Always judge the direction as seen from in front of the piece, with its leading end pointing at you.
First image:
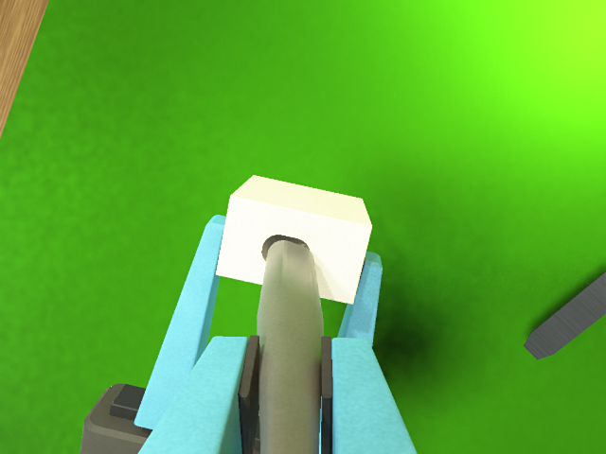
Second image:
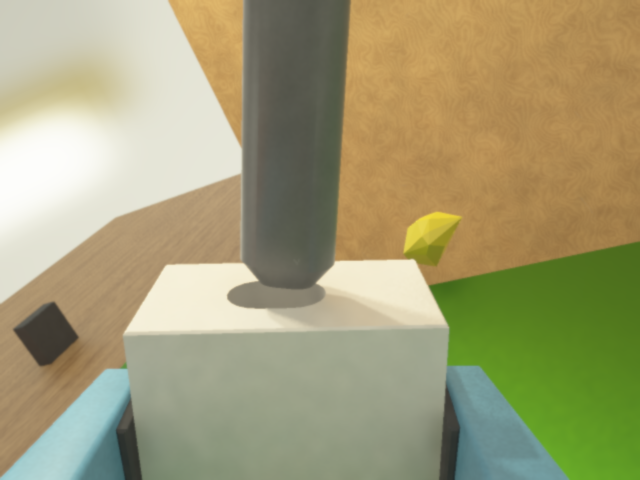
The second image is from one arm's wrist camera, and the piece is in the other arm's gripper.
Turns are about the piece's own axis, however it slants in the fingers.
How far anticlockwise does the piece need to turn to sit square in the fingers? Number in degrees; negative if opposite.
-21

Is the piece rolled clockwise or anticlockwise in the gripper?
Anticlockwise
